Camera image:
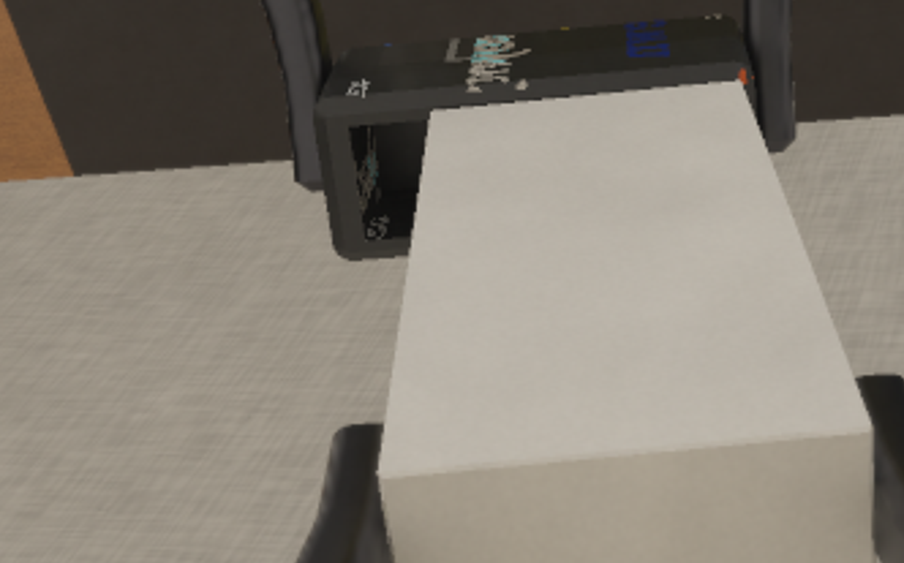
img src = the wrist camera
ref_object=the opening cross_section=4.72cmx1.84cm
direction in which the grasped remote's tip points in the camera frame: [-0.02, -0.41, 0.91]
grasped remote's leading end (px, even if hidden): (590, 149)
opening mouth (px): (511, 171)
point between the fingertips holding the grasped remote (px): (621, 440)

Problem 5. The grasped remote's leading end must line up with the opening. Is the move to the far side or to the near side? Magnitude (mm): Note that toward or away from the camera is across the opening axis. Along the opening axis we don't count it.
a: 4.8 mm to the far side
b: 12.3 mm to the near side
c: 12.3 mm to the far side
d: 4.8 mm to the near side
a

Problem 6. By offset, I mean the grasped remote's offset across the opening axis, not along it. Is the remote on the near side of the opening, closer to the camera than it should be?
Yes
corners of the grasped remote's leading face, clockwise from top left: (434, 112), (737, 82), (743, 185), (447, 214)
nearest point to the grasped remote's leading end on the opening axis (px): (511, 173)
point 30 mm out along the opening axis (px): (502, 243)
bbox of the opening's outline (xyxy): [348, 99, 672, 240]

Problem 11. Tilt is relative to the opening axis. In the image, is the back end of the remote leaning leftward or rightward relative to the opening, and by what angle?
Rightward, 2.3°

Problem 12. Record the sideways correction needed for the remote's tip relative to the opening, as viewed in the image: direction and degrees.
Right, 2.3°
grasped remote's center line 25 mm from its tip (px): (597, 209)
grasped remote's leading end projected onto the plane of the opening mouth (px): (590, 146)

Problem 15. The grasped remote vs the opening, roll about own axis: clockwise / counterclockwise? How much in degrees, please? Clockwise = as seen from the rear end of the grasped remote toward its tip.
0.0 deg
